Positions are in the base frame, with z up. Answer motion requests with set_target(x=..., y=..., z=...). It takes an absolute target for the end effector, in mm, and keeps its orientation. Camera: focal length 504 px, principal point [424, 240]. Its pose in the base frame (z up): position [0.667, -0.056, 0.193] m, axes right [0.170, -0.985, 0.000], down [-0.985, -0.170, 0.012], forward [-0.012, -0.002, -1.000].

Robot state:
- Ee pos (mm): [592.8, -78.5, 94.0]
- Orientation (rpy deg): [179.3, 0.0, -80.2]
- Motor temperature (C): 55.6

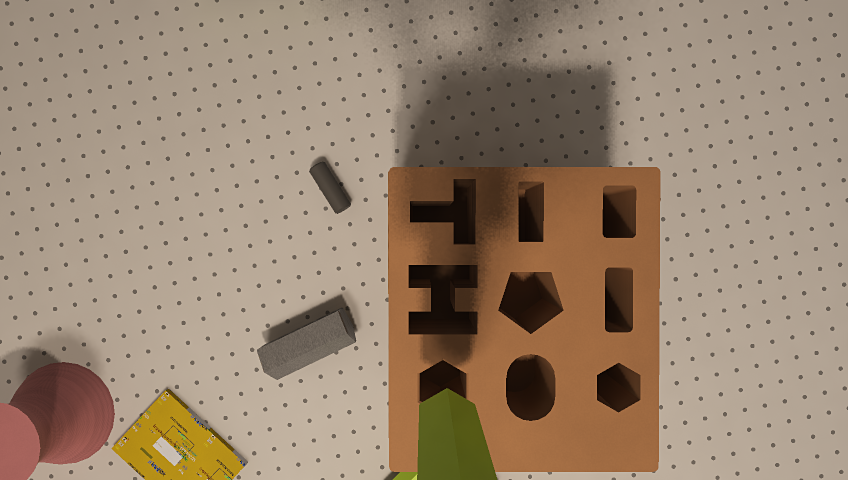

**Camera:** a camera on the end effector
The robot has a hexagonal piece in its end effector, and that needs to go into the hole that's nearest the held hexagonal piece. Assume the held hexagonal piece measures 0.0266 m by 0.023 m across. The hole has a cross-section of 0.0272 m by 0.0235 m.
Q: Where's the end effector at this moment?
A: [592.8, -78.5, 94.0]
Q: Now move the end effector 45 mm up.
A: set_target(x=592.8, y=-78.5, z=139.0)
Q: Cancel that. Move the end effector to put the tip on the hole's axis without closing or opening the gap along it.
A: set_target(x=593.0, y=-78.3, z=94.0)
